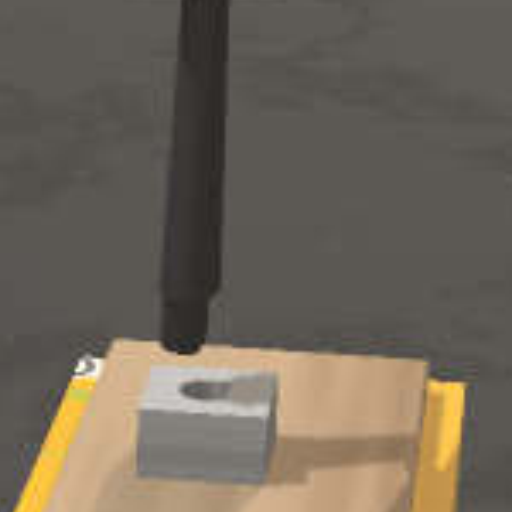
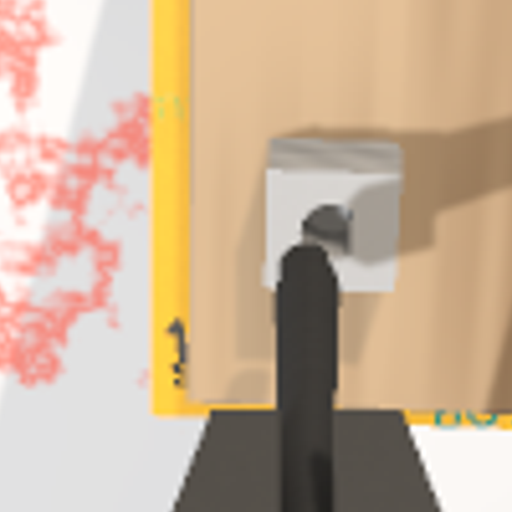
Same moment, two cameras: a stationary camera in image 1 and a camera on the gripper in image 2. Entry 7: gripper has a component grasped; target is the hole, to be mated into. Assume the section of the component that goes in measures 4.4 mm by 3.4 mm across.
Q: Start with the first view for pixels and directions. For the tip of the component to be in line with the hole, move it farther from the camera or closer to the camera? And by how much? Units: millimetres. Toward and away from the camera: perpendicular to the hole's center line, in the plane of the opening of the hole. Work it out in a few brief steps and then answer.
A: The first view: tip at (186, 347), hole at (209, 390)
The second view: tip at (306, 266), hole at (332, 232)
Let g be the gap along the axis, d the offset away from the first view's camera, and s the offset to the right in the first view
s ≈ -2.0 mm
In the first view it looks 3.5 mm out along the axis: 0.94 g + 0.35 d = 3.5
In the second view it looks 2.7 mm out along the axis: 0.46 g - 0.89 d - 0.07 s = 2.7
Solving: g = 4.0 mm, d = -0.8 mm
Answer: farther, 0.8 mm

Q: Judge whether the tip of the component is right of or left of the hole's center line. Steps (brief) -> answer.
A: Tip at (186, 347), hole at (209, 390)
Gap along the axis ≈ 4.0 mm
Pushed straight in, it lands at (185, 393)
Its miss has a component of 24.0 px left
Scale that way ≈ 12.19 px/mm
Offset = 24.0 / 12.19 = 2.0 mm
Answer: left

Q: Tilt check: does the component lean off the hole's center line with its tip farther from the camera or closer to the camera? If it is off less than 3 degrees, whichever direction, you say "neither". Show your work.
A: If it were straight, the component would be seen about 70° from end-on
It's seen about 72° from end-on
Its back end leans 72 - 70 = 2° farther from the camera, so its tip points closer to the camera
Answer: neither
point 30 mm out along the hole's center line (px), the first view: (222, 31)
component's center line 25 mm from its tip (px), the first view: (203, 43)
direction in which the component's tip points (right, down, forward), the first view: [-0.05, 0.92, 0.38]
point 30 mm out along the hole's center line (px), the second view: (328, 434)
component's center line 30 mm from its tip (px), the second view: (307, 467)
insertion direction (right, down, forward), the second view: [0.02, -0.50, 0.87]
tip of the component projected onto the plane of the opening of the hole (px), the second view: (307, 243)
